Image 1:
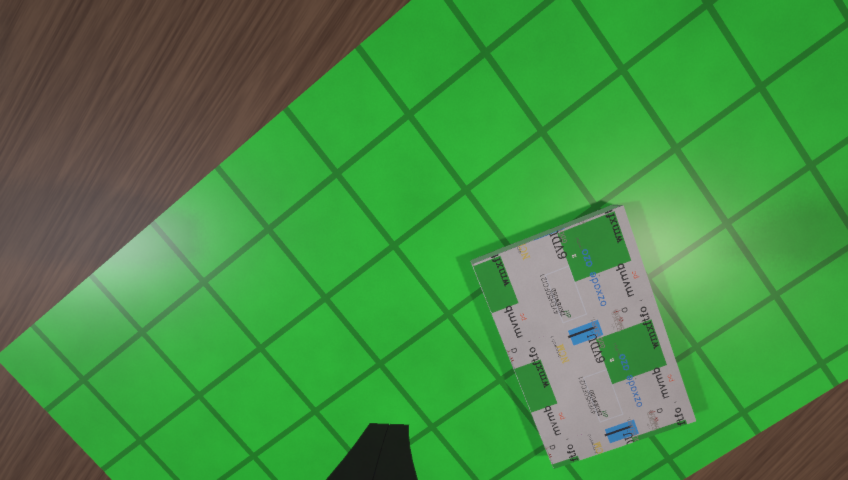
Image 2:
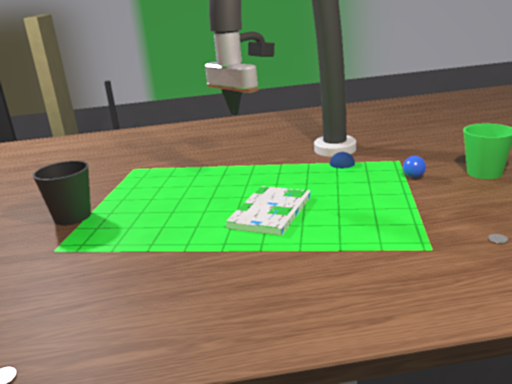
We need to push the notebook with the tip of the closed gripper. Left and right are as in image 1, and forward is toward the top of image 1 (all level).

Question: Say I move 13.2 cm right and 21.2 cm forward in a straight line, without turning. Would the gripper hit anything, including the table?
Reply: No.
